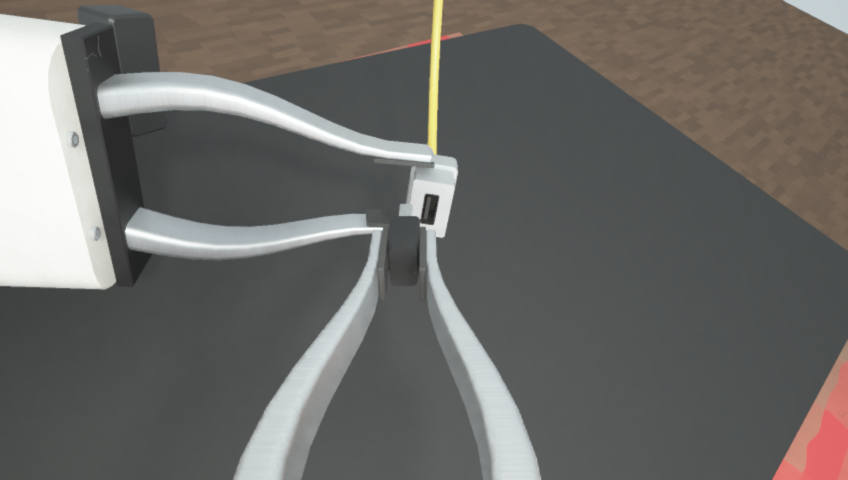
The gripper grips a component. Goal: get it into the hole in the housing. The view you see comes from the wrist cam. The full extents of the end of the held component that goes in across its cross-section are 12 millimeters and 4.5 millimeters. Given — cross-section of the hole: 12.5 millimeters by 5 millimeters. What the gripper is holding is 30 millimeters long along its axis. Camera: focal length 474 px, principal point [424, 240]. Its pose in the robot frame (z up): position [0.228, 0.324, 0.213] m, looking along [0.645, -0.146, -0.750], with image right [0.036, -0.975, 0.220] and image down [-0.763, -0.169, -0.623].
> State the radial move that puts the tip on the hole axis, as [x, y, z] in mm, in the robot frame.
[-0.5, -8.2, 0.3]

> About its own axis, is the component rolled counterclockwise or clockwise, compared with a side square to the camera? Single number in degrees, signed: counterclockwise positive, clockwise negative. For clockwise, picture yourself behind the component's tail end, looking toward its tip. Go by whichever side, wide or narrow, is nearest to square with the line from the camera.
+4

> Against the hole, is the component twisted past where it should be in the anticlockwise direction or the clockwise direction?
anticlockwise

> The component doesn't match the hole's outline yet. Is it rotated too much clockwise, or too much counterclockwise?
It's rotated too much counterclockwise.

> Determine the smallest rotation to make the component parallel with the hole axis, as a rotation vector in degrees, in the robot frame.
[-1, 1, -2]

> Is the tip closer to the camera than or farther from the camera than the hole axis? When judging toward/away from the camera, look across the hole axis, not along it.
closer

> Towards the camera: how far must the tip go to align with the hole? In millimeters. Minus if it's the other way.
-1

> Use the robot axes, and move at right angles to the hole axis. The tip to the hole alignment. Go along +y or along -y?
-y

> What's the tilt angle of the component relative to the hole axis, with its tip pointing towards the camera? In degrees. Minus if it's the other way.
+1

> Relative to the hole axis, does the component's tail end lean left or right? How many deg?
right, 2°

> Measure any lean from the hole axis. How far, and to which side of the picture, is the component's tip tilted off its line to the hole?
2° to the left

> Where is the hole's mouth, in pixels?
[429, 209]

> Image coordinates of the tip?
[406, 218]

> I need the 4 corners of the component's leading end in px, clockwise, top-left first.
[399, 203], [412, 203], [413, 232], [400, 232]

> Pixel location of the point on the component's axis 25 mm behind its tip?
[404, 258]

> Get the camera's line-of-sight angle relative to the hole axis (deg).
28°

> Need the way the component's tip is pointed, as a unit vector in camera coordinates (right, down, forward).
[0.00, -0.55, 0.84]

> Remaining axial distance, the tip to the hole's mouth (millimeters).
10 mm

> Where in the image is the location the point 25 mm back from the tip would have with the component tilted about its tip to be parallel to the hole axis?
[401, 257]

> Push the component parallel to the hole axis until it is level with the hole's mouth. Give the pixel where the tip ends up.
[408, 205]

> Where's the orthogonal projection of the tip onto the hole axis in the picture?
[428, 222]

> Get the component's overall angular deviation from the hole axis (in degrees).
2°
